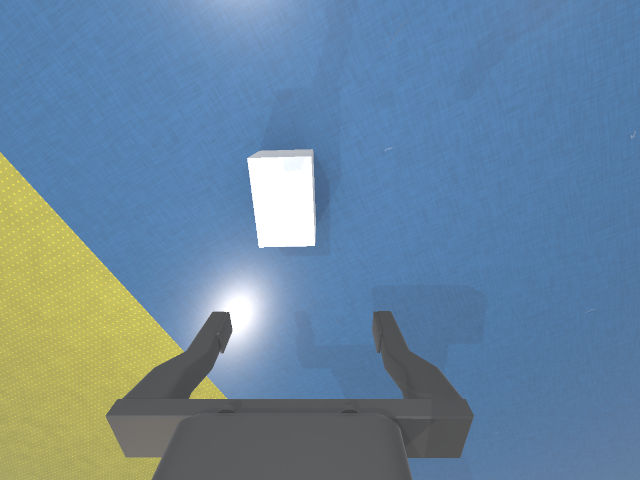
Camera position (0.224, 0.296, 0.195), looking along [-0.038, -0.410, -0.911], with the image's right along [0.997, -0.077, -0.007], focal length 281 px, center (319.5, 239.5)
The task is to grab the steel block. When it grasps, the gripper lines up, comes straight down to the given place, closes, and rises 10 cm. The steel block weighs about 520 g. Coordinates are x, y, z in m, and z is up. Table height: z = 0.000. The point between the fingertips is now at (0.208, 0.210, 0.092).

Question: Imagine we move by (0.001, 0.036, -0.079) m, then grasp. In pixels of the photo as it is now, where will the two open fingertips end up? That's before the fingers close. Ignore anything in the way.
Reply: (256, 198) and (354, 197)

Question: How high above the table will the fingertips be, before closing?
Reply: 0.014 m

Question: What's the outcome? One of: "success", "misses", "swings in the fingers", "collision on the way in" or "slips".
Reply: success

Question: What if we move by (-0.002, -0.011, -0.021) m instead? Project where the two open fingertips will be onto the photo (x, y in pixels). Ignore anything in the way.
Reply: (243, 311) and (363, 311)

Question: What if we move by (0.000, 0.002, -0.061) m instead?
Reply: (258, 256) and (357, 255)

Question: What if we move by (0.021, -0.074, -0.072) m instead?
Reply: (302, 332) and (384, 332)

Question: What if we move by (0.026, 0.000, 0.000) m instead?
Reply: (288, 318) and (430, 317)

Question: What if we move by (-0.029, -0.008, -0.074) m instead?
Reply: (223, 263) and (314, 262)

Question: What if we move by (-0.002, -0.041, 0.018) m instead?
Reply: (233, 416) and (373, 416)

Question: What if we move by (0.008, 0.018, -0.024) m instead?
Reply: (253, 260) and (381, 259)
